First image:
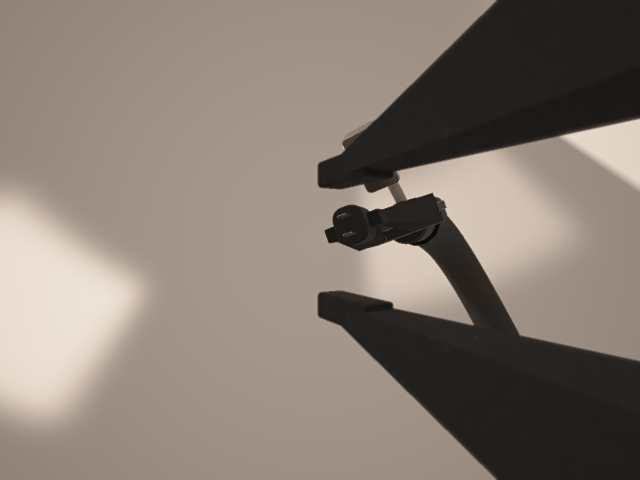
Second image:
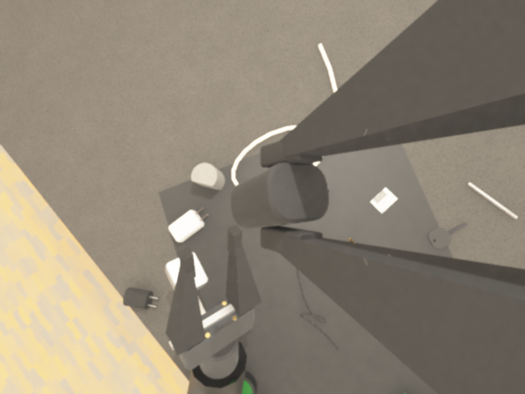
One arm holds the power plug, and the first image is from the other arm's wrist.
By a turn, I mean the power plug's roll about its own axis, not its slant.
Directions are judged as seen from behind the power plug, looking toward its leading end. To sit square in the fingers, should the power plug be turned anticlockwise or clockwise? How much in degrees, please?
Clockwise, 2°
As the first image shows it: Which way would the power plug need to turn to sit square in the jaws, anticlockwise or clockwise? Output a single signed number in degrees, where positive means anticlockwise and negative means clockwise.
2
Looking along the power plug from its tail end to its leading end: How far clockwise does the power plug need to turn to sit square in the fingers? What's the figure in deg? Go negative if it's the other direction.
2
